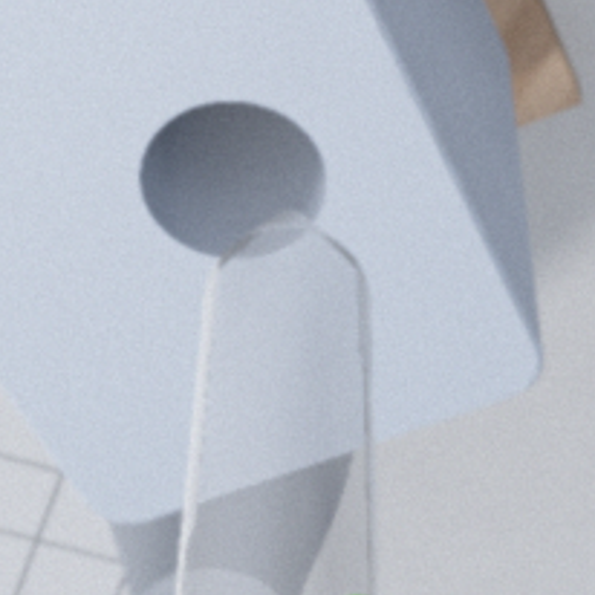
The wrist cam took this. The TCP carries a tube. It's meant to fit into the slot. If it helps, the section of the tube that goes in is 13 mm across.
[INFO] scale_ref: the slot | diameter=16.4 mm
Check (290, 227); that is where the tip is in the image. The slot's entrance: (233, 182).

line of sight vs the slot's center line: 34 degrees
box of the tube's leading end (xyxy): [270, 210, 309, 244]
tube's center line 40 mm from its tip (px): (280, 517)
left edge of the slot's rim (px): (139, 176)
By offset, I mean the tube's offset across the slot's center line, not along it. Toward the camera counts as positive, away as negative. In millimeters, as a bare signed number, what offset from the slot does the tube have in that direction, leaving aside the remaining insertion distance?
3
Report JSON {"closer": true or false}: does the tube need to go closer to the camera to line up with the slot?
{"closer": false}
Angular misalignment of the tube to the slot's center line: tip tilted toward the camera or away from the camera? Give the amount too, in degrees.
away, 6 degrees
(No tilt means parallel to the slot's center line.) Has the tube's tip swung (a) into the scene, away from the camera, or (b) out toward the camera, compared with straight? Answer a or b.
a
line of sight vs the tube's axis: 29 degrees
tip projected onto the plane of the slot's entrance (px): (292, 160)
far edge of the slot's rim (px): (230, 259)
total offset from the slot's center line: 6 mm
